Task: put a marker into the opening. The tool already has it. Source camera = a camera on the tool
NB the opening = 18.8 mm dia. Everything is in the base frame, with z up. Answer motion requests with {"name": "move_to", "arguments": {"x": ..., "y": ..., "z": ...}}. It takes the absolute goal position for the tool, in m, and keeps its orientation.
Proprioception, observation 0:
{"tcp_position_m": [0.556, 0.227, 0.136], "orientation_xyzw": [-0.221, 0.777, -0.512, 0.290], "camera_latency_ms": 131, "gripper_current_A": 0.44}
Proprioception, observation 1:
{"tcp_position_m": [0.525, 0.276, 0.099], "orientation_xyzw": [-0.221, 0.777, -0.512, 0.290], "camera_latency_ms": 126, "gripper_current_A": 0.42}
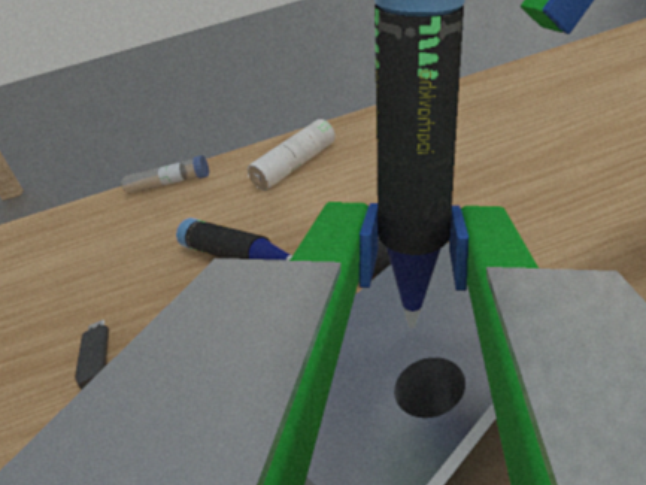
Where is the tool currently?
[0.525, 0.276, 0.099]

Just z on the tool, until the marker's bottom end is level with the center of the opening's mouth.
{"name": "move_to", "arguments": {"x": 0.525, "y": 0.276, "z": 0.089}}

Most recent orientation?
[-0.221, 0.777, -0.512, 0.290]
